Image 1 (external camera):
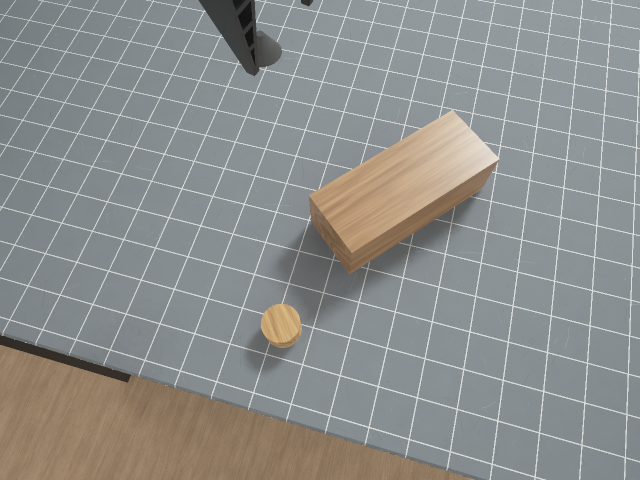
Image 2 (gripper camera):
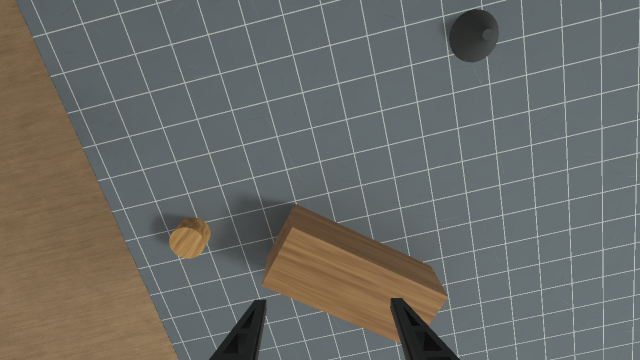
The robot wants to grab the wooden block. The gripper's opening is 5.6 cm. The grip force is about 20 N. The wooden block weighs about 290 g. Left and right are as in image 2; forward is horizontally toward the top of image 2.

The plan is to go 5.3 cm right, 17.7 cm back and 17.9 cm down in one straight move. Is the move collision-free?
No
